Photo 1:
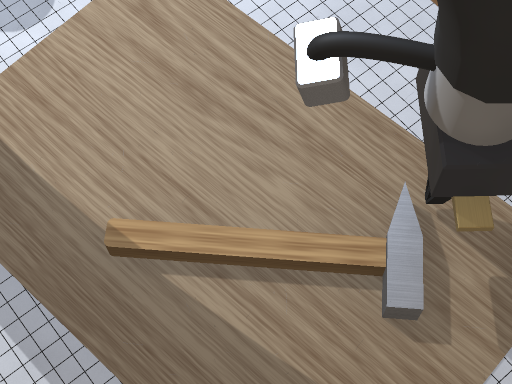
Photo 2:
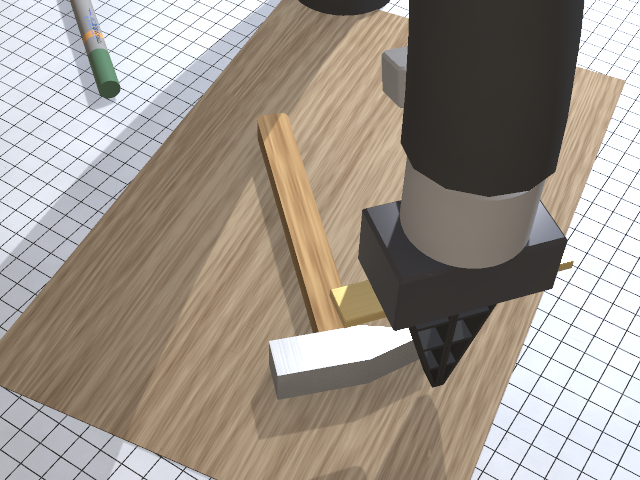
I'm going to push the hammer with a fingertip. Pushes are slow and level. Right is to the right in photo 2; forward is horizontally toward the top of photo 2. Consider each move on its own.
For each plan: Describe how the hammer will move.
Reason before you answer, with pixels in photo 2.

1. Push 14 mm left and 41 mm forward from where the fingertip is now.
Center of mass: [333, 340]
Path: [433, 377] to [404, 319]
Looking along the push, its line passes 46 mm right of the center of mass.
Pushing on the right turns it counterclockwise.
Answer: It slides, and turns counterclockwise by about 25° (seen from above).

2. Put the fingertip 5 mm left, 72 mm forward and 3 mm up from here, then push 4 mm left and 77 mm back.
Center of mass: [333, 340]
Path: [417, 276] to [418, 381]
Looking along the push, its line passes 50 mm left of the center of mass.
Pushing on the left turns it clockwise.
Answer: It slides, and turns clockwise by about 30° (seen from above).

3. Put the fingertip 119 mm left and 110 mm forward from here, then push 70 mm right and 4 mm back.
Center of mass: [333, 340]
Path: [235, 230] to [343, 237]
Looking along the push, its line passes 83 mm left of the center of mass.
Pushing on the left turns it clockwise.
Answer: It slides, and turns clockwise by about 25° (seen from above).

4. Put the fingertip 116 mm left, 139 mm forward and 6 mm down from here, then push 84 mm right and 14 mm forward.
Center of mass: [333, 340]
Path: [243, 204] to [368, 192]
Looking along the push, its line passes 123 mm left of the center of mass.
Pushing on the left turns it clockwise.
Answer: It slides, and turns clockwise by about 30° (seen from above).

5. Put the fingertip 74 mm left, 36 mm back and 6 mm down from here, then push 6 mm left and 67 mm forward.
Center of mass: [333, 340]
Path: [302, 435] to [293, 336]
Looking along the push, its line passes 23 mm left of the center of mass.
Pushing on the left turns it clockwise.
Answer: It slides, and turns clockwise by about 40° (seen from above).

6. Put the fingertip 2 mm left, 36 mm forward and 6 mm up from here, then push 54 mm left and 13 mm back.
Center of mass: [333, 340]
Path: [426, 321] to [334, 337]
Looking along the push, its line passes 1 mm left of the center of mass.
That leaves almost no lever to turn it.
Answer: It slides along with almost no turn.
